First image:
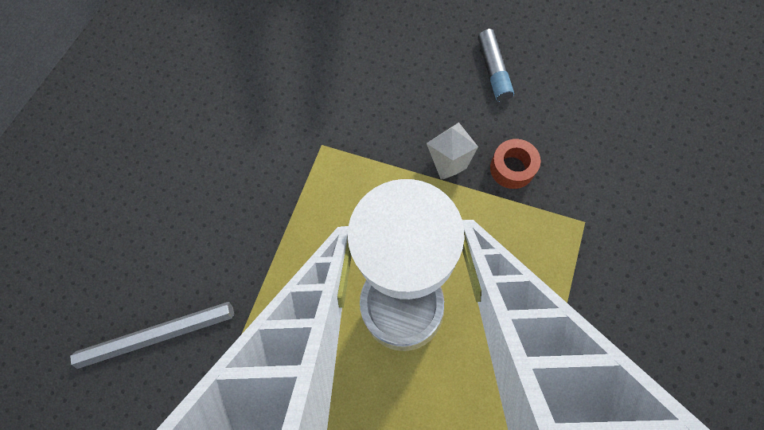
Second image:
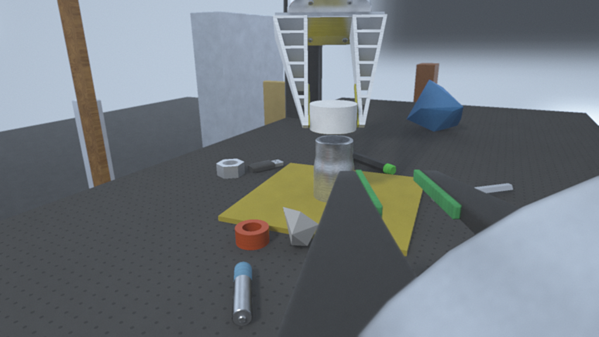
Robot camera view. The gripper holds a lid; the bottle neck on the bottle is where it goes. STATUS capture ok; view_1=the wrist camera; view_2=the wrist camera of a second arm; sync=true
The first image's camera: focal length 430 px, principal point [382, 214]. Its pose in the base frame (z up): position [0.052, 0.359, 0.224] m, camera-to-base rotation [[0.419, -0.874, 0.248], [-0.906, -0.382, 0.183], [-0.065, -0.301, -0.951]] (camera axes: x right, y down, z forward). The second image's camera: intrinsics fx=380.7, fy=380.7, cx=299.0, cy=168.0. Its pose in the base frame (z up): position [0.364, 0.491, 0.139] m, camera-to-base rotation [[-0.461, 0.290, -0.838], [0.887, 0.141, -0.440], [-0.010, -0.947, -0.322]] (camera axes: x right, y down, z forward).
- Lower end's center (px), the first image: [406, 247]
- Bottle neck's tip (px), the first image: [401, 301]
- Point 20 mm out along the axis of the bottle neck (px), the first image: [400, 295]
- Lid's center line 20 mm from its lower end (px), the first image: [405, 233]
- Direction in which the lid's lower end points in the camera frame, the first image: [0.07, 0.30, 0.95]
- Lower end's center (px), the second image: [332, 128]
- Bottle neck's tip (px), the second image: [334, 139]
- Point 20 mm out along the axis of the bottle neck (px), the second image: [334, 116]
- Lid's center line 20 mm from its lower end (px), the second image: [333, 104]
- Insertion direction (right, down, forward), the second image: [0.01, 0.95, 0.32]
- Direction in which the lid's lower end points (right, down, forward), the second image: [0.01, 0.95, 0.32]
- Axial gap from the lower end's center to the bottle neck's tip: 13.4 mm
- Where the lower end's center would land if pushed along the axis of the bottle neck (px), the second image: [332, 145]
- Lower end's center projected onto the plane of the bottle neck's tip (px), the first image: [406, 255]
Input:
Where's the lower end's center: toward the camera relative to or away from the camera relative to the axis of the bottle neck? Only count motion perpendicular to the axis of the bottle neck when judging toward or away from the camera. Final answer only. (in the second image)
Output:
Toward
